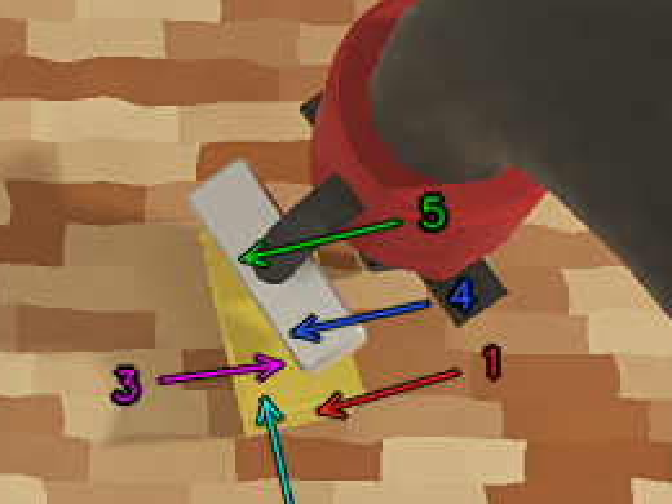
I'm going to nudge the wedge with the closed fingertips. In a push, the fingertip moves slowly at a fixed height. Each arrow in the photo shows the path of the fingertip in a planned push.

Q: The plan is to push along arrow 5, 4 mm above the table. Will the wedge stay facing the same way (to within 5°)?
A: No.

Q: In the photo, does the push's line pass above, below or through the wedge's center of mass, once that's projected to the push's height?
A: Above it

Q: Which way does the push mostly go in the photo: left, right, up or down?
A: left

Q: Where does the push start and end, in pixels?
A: From [397, 222] to [243, 259]
